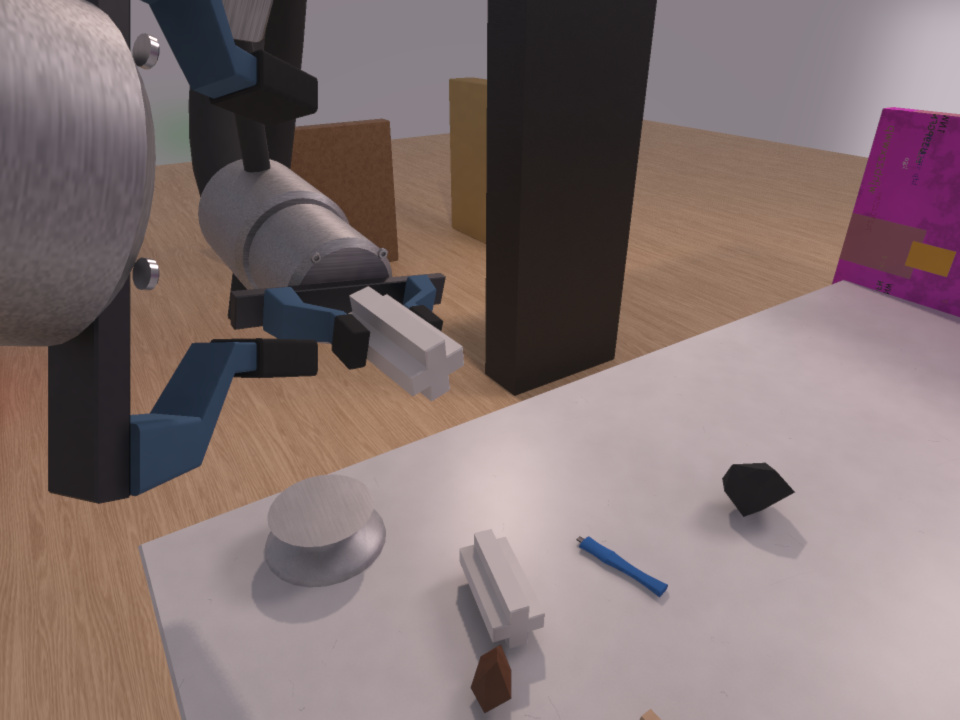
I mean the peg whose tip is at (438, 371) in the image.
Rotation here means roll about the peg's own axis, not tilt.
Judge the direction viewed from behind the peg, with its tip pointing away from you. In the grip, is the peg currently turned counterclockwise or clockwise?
clockwise
